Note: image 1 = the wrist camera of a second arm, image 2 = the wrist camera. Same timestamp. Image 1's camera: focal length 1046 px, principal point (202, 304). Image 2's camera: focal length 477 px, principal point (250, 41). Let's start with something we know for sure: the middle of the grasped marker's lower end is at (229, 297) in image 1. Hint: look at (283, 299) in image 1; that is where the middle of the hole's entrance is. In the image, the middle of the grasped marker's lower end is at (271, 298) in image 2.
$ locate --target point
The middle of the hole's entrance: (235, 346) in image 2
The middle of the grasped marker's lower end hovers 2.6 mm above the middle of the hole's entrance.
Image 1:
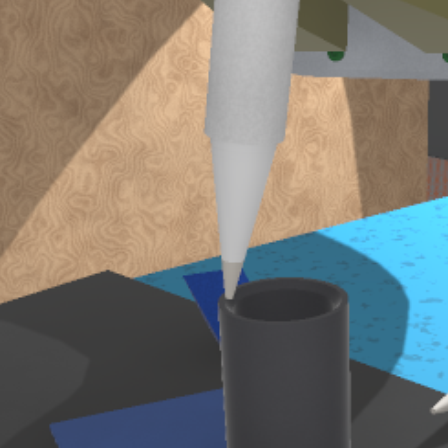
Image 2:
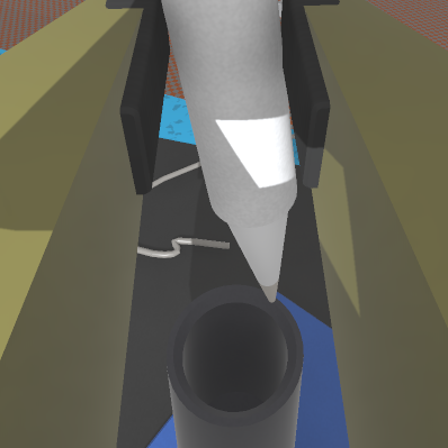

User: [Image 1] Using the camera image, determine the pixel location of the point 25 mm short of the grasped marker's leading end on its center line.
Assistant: (238, 196)

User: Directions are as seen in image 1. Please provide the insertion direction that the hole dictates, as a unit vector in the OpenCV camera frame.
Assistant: [0.06, 0.93, 0.36]

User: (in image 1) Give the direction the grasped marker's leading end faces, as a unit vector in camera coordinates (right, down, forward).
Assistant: [-0.08, 0.92, 0.38]

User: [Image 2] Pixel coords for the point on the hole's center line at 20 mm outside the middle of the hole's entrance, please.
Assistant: (234, 291)

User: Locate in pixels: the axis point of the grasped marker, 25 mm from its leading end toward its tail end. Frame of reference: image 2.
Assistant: (260, 234)

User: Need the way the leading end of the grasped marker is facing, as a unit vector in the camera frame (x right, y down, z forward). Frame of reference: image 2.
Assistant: [0.12, 0.85, 0.51]

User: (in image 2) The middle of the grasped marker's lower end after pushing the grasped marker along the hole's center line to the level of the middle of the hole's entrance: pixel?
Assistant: (271, 305)

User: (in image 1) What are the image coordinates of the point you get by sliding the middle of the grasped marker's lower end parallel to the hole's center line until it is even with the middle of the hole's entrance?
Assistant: (229, 307)

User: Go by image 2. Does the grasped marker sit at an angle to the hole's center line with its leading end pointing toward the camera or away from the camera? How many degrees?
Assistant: 4° away

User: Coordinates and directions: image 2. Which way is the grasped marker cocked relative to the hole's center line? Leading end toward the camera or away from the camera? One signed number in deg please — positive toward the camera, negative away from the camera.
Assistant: -4

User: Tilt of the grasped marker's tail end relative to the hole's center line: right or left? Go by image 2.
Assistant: Left

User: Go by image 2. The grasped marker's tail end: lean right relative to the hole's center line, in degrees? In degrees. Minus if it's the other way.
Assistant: -7

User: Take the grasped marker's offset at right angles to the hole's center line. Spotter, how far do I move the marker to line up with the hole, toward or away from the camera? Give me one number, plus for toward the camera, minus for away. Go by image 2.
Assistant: +10.4 mm

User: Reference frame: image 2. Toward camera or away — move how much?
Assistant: 10.4 mm toward the camera.

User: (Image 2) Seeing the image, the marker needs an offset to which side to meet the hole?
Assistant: The left

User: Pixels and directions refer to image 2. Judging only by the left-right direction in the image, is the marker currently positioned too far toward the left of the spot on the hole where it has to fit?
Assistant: No

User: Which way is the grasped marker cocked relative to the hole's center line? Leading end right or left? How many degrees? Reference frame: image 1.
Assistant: 8° left

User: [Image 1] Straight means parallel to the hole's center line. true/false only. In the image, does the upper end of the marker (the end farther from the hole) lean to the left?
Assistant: false

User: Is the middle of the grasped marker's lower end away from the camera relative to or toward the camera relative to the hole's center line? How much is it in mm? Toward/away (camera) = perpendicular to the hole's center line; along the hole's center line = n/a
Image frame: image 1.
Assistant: 3.9 mm toward
